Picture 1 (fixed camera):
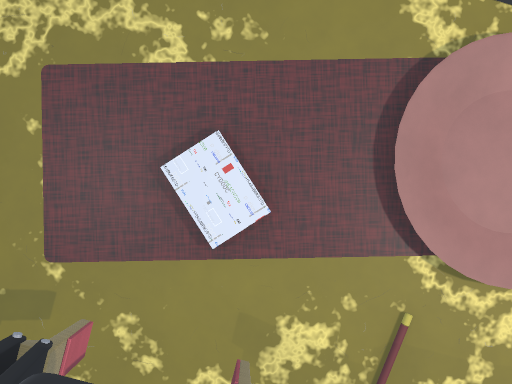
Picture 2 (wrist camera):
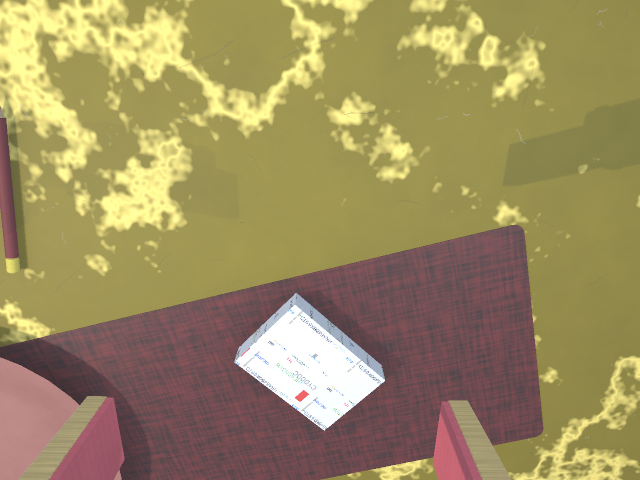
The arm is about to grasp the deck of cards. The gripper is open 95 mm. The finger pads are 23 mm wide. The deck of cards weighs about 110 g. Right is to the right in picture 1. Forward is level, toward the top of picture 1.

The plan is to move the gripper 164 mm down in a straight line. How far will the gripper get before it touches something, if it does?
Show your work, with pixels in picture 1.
Path of the gripper's tip: (160, 357) to (194, 299)
Height above the table: 194 mm to 30 mm
Nothing is in the way.
Answer: All the way
